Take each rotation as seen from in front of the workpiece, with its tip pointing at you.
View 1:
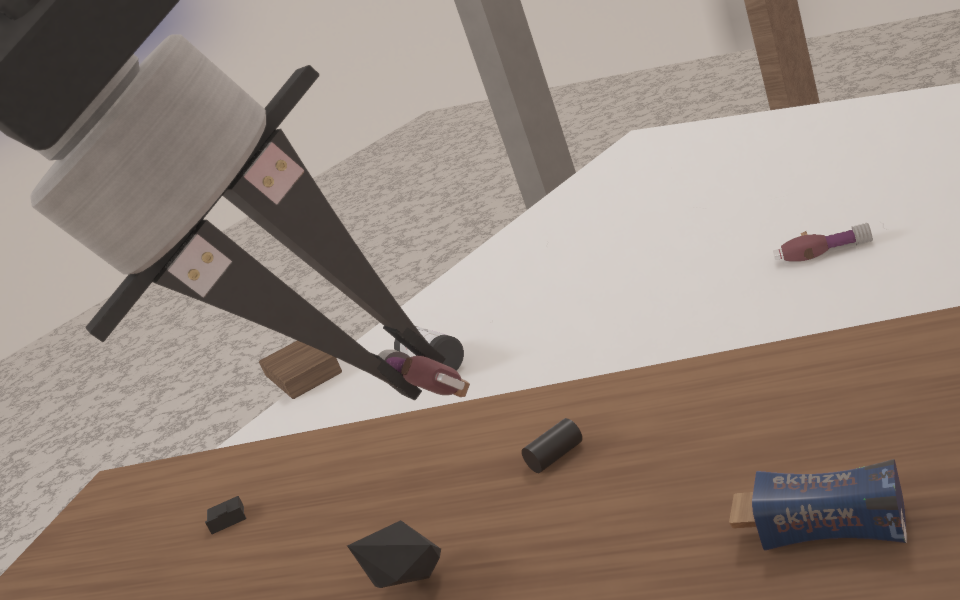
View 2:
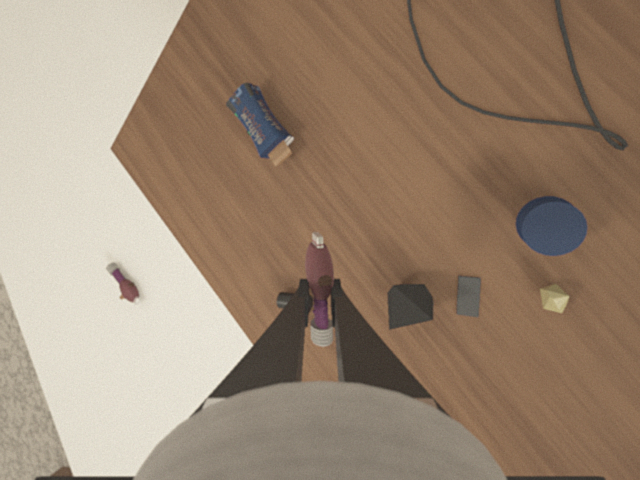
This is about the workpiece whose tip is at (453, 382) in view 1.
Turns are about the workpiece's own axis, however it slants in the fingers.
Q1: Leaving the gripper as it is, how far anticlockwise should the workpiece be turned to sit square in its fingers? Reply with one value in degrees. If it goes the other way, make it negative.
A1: -16
